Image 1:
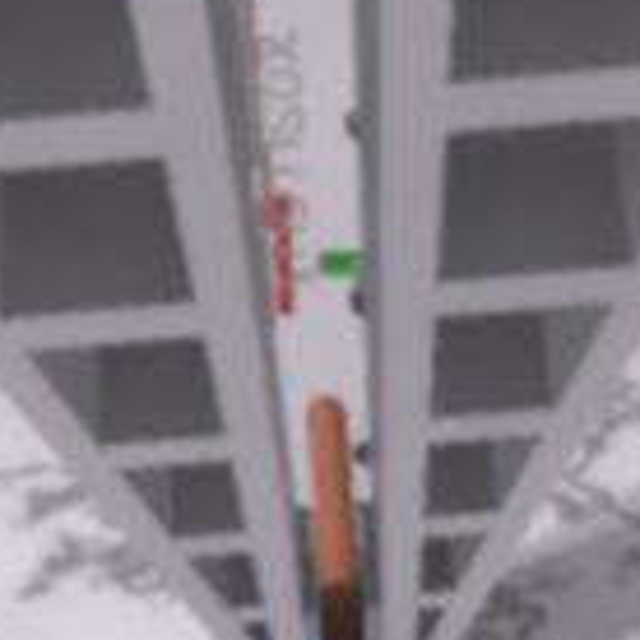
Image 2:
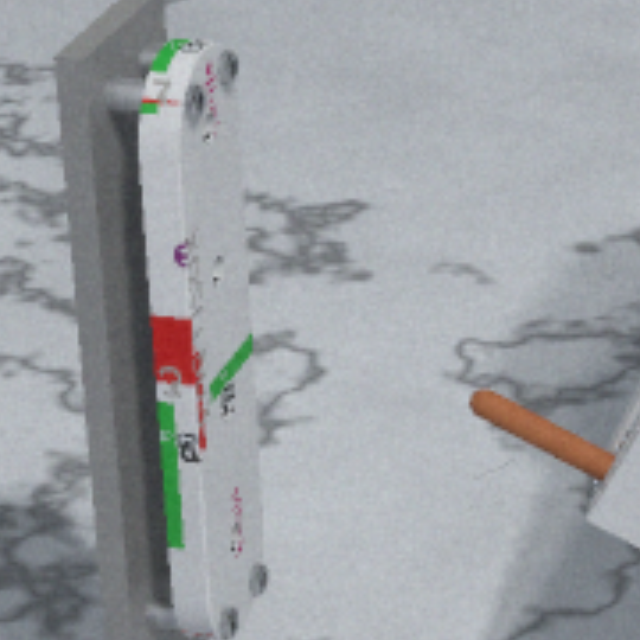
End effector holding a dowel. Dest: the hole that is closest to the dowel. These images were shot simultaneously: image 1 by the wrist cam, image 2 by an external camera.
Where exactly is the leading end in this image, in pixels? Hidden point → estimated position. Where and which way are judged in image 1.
(325, 398)
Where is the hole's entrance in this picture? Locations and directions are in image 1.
(366, 301)
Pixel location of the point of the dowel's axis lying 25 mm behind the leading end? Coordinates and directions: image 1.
(342, 614)
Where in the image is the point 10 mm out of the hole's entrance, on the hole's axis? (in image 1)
(358, 337)
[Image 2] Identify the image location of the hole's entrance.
(227, 407)
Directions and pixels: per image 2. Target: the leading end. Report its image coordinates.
(471, 396)
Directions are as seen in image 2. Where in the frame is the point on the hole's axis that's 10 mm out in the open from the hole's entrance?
(291, 414)
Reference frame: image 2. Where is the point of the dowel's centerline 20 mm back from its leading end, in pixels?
(593, 461)
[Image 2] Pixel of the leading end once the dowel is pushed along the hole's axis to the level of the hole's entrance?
(223, 369)
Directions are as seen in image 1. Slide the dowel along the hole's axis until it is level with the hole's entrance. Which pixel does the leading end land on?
(360, 252)
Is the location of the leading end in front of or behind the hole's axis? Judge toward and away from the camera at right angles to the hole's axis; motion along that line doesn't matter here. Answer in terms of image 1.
In front
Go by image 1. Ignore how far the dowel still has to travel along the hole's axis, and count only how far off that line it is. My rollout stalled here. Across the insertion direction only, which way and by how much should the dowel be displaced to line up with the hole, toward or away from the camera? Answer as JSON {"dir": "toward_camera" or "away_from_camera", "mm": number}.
{"dir": "away_from_camera", "mm": 6.1}
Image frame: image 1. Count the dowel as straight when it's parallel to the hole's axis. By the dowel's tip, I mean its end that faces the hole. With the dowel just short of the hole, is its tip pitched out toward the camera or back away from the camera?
Out toward the camera
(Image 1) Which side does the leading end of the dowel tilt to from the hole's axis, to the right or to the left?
Left
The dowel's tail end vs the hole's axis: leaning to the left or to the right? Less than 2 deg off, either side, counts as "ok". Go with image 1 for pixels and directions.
Right
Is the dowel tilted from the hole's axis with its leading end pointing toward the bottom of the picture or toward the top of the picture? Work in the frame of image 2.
Up
